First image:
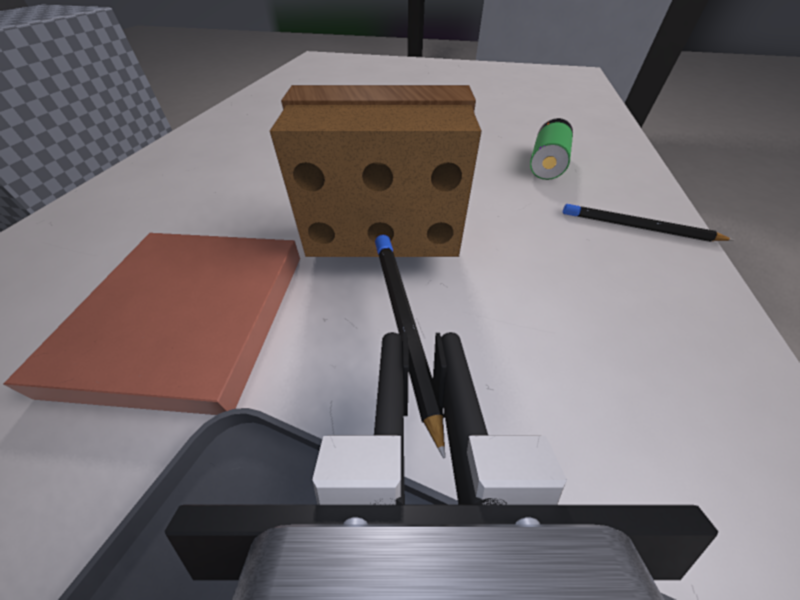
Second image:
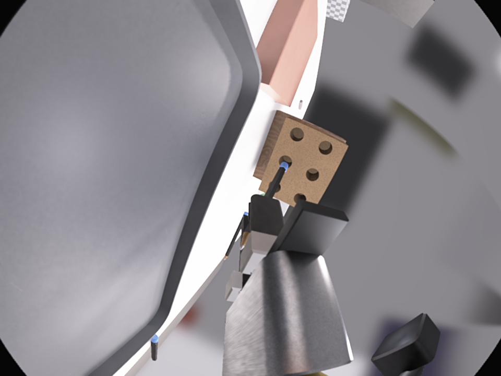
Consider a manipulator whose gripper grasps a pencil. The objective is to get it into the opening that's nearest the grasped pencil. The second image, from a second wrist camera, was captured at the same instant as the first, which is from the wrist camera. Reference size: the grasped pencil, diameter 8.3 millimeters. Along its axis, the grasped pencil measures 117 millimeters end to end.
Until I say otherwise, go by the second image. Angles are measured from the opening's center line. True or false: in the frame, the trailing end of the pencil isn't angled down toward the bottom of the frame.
False
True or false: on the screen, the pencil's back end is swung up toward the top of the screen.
False
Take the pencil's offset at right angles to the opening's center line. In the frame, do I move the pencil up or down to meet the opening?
up
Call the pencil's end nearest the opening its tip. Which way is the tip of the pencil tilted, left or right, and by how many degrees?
Right, 3 degrees
